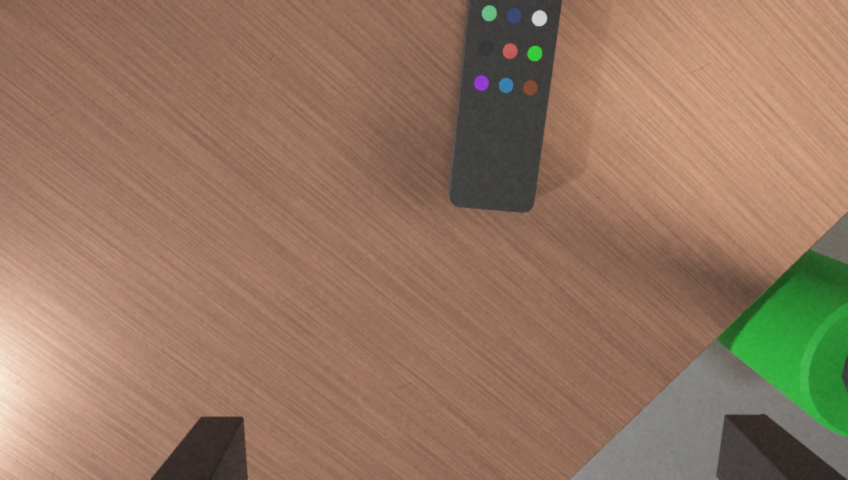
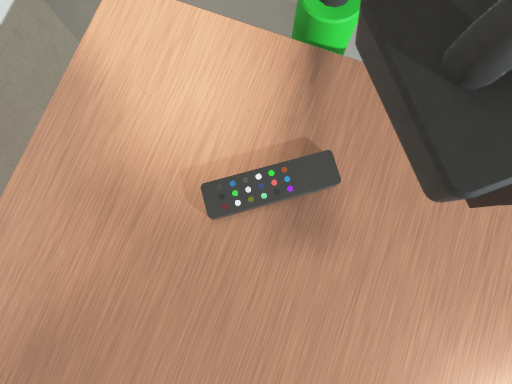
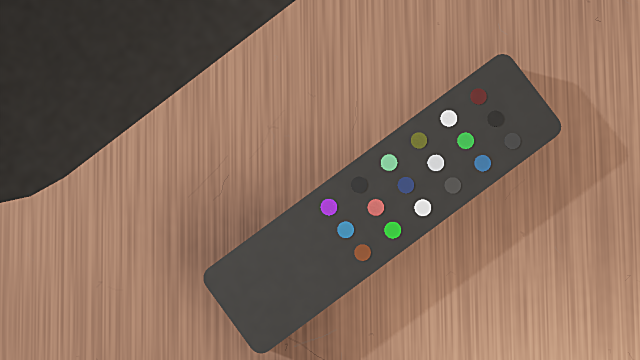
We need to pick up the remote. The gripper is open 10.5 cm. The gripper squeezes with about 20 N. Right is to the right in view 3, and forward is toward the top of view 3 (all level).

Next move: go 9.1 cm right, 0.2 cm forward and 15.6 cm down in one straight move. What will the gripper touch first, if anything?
Nothing
